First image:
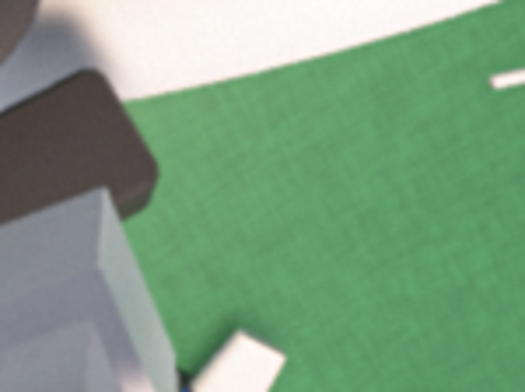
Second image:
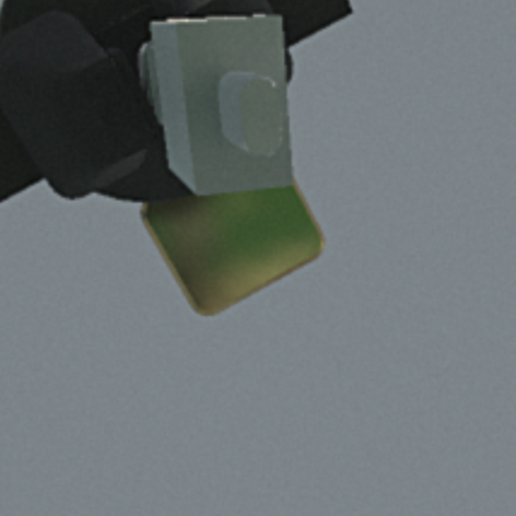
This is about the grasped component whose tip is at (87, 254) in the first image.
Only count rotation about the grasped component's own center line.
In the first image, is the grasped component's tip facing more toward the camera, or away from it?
away
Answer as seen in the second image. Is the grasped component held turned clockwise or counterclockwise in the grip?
clockwise
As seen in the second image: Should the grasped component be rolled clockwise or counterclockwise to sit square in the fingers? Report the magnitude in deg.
counterclockwise, 22°
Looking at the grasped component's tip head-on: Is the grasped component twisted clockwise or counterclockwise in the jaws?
clockwise
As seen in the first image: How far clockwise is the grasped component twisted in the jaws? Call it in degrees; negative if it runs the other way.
-22
